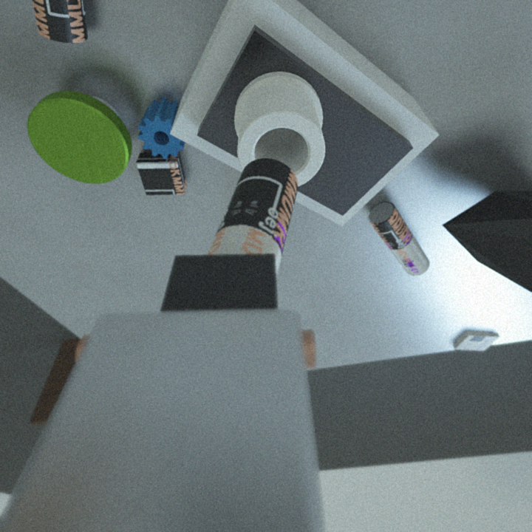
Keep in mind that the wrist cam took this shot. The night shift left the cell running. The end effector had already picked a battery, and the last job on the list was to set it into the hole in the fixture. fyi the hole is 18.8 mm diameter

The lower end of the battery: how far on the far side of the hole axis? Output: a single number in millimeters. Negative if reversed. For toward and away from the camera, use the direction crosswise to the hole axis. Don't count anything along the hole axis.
-0.5

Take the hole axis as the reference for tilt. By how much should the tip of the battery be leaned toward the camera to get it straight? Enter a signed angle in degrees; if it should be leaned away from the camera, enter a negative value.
-2°

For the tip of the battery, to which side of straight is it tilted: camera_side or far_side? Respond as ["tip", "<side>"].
["tip", "camera_side"]

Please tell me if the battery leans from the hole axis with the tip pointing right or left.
right

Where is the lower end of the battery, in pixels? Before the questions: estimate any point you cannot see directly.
(269, 182)

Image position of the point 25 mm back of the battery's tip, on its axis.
(250, 239)

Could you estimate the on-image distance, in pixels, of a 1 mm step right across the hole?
2.9

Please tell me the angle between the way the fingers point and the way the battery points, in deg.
13 degrees

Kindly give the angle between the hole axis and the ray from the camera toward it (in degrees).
31 degrees

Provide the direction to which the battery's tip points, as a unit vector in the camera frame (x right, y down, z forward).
[0.20, -0.75, 0.63]

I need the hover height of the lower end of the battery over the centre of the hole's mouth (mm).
16.7 mm

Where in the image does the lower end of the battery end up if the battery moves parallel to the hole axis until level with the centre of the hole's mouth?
(268, 154)
